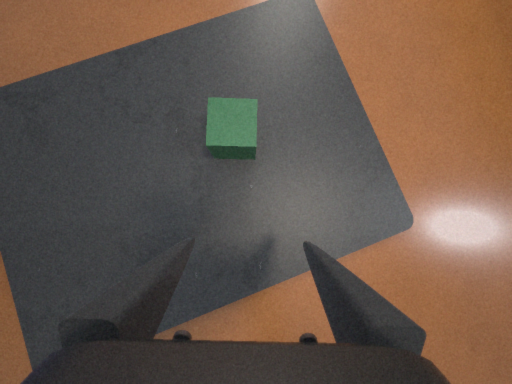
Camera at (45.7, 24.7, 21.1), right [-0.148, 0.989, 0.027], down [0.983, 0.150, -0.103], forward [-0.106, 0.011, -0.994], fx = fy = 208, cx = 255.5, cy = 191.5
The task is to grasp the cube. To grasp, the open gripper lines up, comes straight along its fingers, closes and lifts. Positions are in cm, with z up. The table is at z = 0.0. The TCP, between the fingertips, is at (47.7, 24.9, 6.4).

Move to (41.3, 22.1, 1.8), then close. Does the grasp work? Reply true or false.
false
